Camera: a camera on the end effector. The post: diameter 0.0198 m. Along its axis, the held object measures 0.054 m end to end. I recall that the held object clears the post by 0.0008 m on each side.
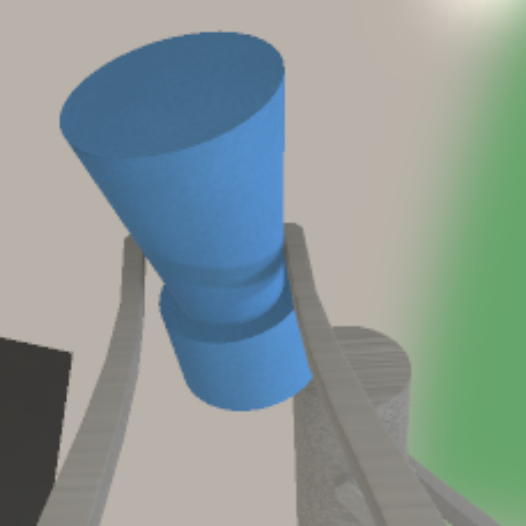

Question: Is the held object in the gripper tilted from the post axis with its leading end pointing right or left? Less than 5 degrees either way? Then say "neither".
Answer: Right
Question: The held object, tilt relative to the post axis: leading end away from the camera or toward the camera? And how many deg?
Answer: 3 degrees away
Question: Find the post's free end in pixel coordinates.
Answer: [350, 364]
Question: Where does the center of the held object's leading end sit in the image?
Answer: [251, 356]
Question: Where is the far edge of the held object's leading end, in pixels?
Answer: [252, 306]
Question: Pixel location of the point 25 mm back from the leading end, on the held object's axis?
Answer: [217, 244]
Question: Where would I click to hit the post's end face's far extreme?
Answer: [347, 325]
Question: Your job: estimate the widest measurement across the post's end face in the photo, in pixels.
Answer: 119
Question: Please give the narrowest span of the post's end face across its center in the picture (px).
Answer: 81
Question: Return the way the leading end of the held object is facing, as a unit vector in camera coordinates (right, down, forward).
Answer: [0.29, 0.82, 0.49]
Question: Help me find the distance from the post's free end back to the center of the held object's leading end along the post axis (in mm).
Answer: 2
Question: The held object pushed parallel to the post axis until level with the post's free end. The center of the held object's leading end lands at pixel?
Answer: [252, 366]
